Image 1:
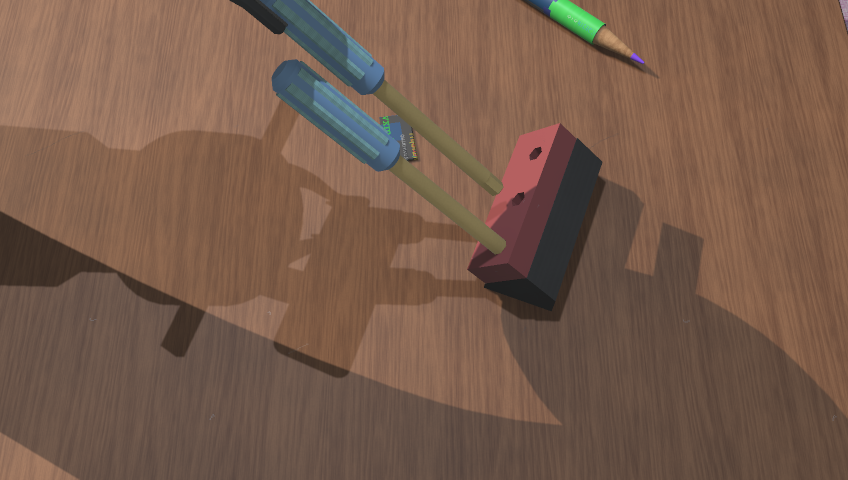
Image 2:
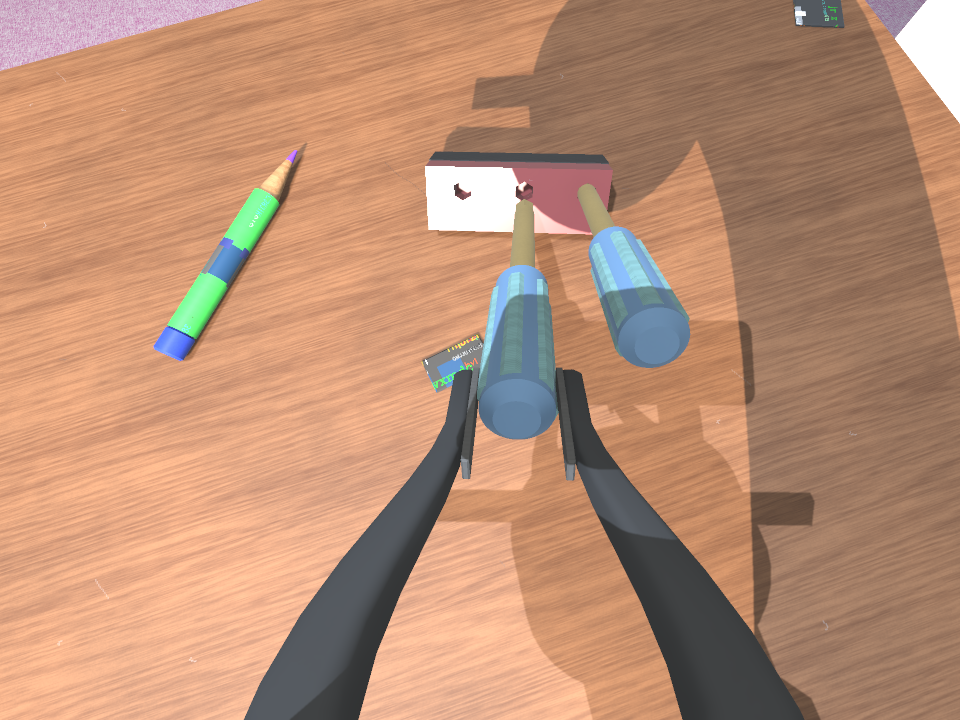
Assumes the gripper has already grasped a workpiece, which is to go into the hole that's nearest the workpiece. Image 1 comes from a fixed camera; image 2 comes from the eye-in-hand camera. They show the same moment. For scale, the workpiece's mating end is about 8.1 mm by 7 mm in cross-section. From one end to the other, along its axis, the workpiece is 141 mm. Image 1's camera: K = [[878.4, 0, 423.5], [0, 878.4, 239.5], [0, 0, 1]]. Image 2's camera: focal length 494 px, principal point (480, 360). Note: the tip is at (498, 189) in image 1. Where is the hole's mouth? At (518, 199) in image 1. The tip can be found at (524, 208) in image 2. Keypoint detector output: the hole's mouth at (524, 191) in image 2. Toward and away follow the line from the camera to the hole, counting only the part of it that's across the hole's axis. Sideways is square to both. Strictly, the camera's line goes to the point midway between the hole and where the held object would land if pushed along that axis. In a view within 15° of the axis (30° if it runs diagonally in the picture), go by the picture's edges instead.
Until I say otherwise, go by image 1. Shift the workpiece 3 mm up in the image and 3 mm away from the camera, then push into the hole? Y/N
No. That move goes the wrong way. Roll the workpiece 6 degrees clockwise, as seen from its rear end. Shift the workpiece 3 mm up in the image and 3 mm toward the camera. Then slide it straight in.
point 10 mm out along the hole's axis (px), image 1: (504, 187)
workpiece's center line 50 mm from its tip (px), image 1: (424, 126)
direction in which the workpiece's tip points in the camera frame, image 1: [0.70, 0.55, 0.45]
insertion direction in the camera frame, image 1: [0.70, 0.53, 0.47]
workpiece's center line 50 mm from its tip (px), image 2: (523, 249)
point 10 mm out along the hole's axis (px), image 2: (524, 197)
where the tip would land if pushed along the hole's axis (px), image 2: (524, 202)
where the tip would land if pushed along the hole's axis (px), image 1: (511, 201)
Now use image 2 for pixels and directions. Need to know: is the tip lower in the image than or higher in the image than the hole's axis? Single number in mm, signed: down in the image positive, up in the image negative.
+4
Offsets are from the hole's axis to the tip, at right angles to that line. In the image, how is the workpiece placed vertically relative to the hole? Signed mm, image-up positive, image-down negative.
-4 mm
